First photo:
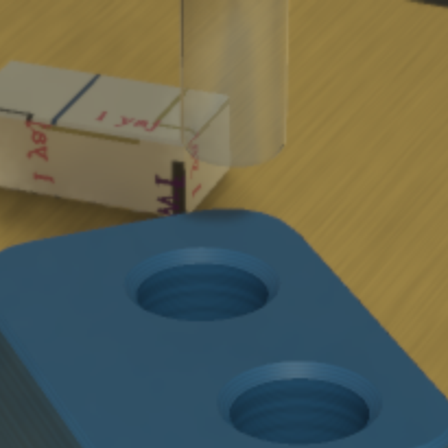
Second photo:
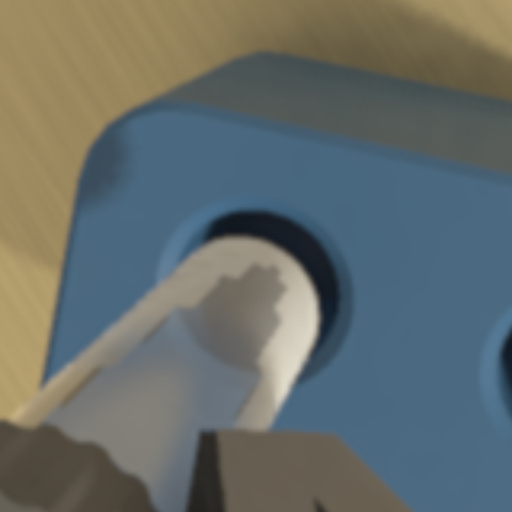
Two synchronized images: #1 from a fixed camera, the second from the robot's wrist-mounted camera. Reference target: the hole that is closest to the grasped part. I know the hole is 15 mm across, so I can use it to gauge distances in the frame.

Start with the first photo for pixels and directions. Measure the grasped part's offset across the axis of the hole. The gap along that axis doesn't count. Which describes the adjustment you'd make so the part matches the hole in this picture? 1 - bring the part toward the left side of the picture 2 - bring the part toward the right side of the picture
1
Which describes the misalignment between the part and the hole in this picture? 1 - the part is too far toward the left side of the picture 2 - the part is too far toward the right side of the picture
2
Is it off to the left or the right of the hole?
right
